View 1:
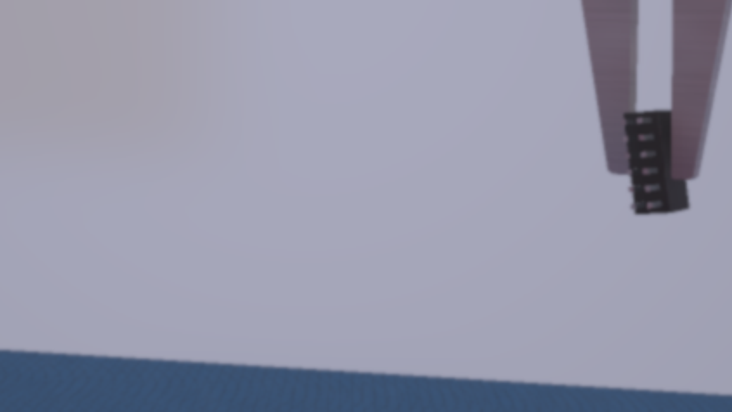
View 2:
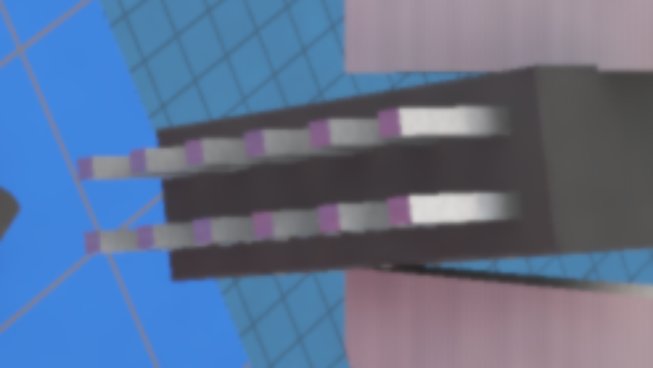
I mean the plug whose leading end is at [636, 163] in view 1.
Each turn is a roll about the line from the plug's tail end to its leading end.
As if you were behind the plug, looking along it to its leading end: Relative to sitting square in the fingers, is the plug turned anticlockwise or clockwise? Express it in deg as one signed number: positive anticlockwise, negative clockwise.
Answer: -7.9

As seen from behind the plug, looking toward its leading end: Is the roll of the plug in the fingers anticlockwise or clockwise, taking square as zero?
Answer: Clockwise

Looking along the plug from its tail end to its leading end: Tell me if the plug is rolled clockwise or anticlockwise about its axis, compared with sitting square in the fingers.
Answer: Clockwise
